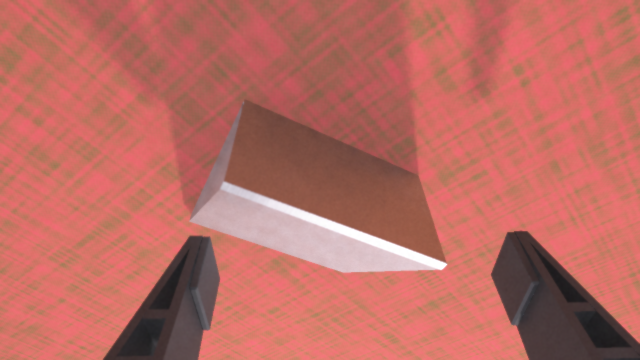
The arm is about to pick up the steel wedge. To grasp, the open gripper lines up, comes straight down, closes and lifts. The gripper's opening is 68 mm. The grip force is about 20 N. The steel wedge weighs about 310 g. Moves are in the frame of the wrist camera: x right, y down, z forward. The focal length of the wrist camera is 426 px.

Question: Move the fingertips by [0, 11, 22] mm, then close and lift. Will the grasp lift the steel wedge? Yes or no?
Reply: No
